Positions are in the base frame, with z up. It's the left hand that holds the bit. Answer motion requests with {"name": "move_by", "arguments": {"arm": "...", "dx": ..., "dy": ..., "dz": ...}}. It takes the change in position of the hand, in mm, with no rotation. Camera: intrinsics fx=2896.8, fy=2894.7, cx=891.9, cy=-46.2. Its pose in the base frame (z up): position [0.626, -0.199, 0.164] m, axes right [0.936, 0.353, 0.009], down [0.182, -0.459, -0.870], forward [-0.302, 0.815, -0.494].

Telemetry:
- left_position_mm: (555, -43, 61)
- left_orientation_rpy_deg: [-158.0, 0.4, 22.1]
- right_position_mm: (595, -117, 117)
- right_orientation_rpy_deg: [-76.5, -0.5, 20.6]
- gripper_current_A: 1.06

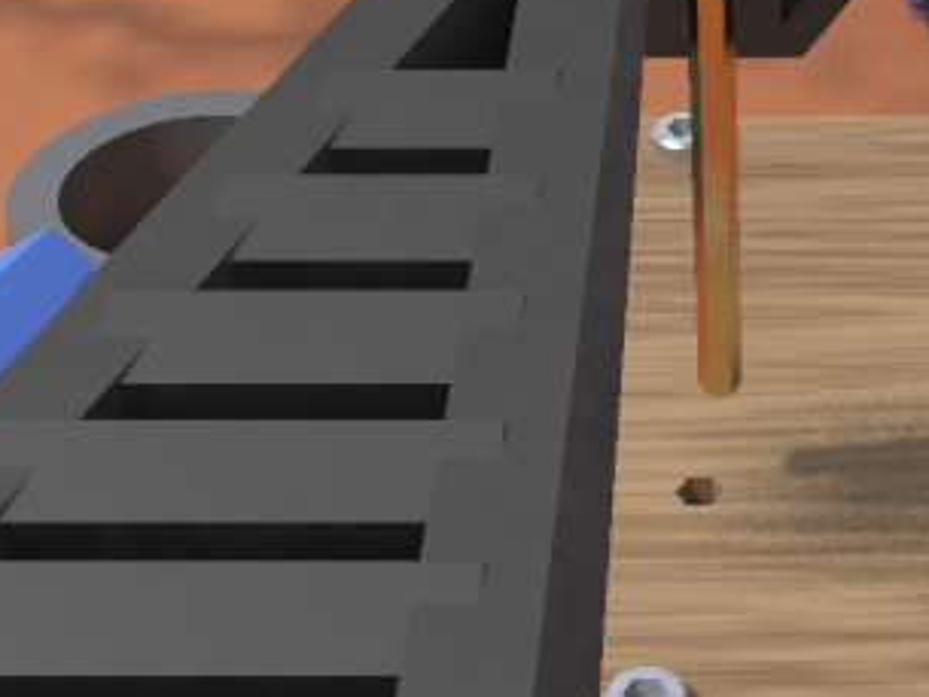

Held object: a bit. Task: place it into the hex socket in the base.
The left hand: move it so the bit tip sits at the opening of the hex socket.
{"name": "move_by", "arguments": {"arm": "left", "dx": -1, "dy": -1, "dz": -10}}
